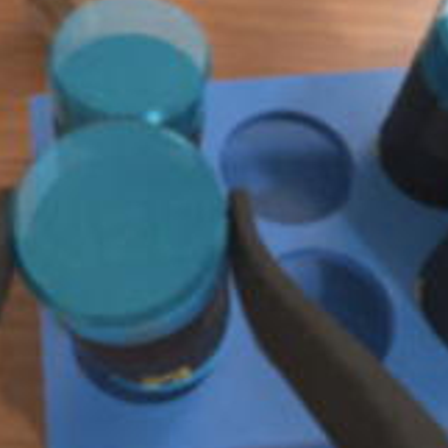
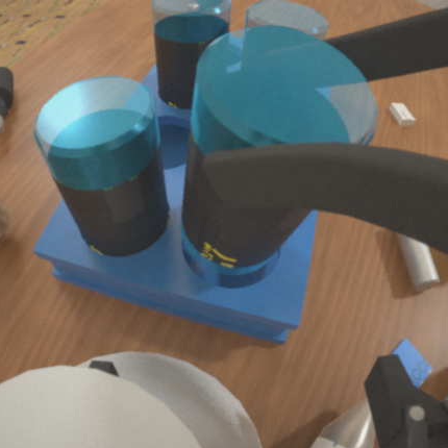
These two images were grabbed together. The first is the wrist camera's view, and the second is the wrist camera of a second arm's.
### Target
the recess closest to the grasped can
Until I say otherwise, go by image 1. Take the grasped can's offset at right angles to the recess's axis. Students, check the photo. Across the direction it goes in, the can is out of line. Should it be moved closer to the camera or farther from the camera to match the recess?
Closer
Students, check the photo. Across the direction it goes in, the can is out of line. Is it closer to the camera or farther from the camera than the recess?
Farther
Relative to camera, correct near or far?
Near
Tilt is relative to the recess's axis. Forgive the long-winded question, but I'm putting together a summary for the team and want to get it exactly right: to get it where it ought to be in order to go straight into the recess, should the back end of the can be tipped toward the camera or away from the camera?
Away
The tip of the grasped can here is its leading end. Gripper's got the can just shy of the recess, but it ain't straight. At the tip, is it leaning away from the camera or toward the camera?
Away
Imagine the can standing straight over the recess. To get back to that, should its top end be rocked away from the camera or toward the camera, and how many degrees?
Away from the camera, 9 degrees.
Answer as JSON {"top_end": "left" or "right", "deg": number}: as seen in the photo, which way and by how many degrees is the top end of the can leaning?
{"top_end": "left", "deg": 7}
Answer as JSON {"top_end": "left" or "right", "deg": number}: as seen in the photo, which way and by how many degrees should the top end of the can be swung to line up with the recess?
{"top_end": "right", "deg": 7}
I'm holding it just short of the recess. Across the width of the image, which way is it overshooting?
To the right.
